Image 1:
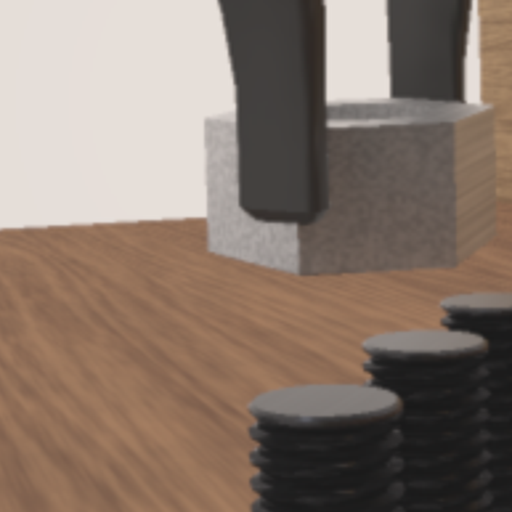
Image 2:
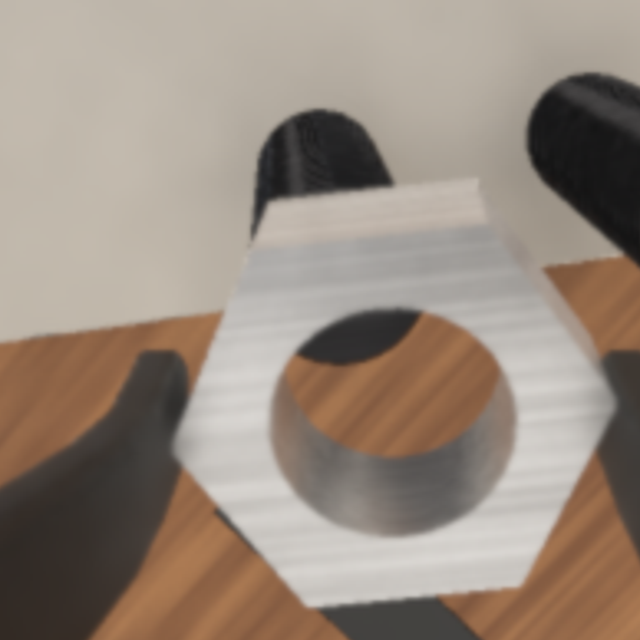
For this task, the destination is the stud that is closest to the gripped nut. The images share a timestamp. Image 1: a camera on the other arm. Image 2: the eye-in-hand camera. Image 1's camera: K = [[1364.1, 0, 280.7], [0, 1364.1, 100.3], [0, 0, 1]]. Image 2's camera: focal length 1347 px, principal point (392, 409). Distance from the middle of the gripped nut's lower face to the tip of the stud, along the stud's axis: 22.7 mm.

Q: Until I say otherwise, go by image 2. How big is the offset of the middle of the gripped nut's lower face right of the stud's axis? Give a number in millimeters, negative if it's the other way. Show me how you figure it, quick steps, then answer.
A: Leading end at (392, 357), stud at (340, 280)
Gap along the axis ≈ 22.7 mm
Pushed straight on, it lands at (378, 306)
Its miss has a component of 37.4 px right
Scale that way ≈ 7.82 px/mm
Offset = 37.4 / 7.82 = 4.8 mm
Answer: 4.8

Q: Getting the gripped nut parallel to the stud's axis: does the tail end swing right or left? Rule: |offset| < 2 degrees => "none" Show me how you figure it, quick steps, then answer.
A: Leading end at (392, 357)
20 mm back along its center line: (392, 424)
If it were straight, that would be at (409, 415)
The difference has a component of 16.4 px left
At about 10.12 px/mm, that's 16.4 / 10.12 = 1.6 mm
Its tail end leans asin(1.6 / 20) = 5° that way, so its leading end points right
Answer: right

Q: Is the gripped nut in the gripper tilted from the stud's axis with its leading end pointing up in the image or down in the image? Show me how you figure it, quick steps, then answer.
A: Leading end at (392, 357)
20 mm back along its center line: (392, 424)
If it were straight, that would be at (409, 415)
The difference has a component of 9.2 px down in the image
At about 9.57 px/mm, that's 9.2 / 9.57 = 1.0 mm
Its tail end leans asin(1.0 / 20) = 3° that way, so its leading end points up in the image
Answer: up

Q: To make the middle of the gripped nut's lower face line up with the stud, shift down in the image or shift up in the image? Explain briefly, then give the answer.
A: Leading end at (392, 357), stud at (340, 280)
Gap along the axis ≈ 22.7 mm
Pushed straight on, it lands at (378, 306)
Its miss has a component of 25.8 px down in the image
Scale that way ≈ 7.62 px/mm
Offset = 25.8 / 7.62 = 3.4 mm
Answer: up

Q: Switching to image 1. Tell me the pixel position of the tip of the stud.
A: (324, 399)

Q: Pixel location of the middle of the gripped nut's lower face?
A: (354, 245)

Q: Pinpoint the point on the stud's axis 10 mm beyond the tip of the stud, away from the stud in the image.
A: (322, 332)

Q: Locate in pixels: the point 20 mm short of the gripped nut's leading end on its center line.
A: (351, 114)

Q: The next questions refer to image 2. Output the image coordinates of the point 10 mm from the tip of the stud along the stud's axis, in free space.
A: (344, 300)

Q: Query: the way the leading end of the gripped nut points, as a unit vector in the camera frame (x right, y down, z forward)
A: [0.00, -0.37, 0.93]

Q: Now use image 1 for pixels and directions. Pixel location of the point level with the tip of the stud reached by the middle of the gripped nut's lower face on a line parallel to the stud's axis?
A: (359, 394)
